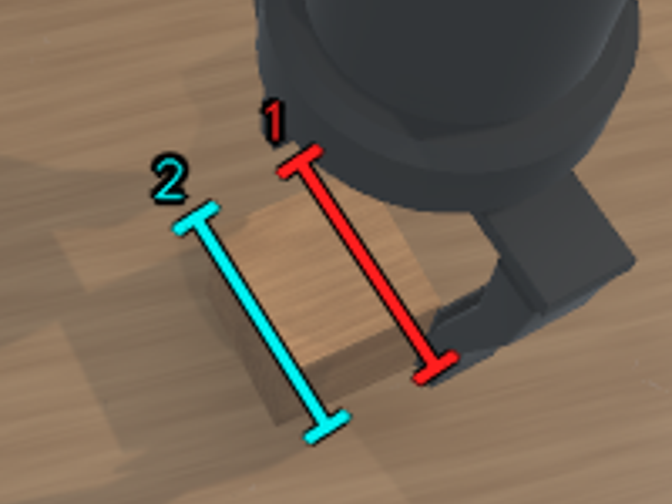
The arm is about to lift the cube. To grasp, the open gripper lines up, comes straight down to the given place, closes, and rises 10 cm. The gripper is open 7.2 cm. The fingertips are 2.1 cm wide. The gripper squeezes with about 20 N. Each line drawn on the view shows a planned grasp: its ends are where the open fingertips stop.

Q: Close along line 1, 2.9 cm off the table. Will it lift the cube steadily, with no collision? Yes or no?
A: Yes
